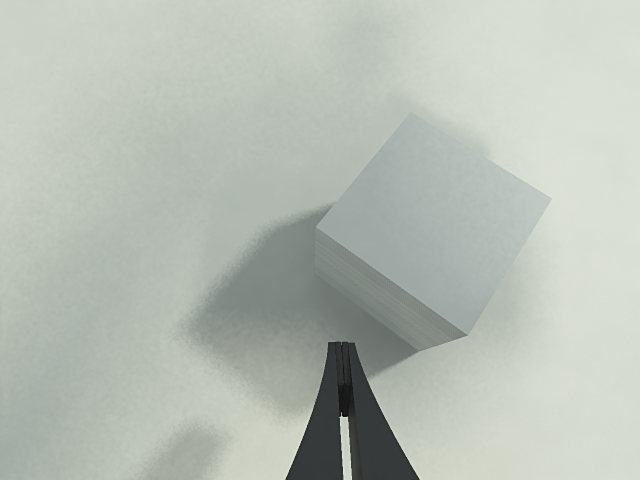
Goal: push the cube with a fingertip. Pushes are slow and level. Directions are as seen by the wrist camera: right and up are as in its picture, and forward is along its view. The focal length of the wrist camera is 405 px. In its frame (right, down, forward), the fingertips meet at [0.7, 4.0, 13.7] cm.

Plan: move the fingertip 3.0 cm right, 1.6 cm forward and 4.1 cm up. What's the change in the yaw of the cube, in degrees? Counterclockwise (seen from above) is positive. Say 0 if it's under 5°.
0
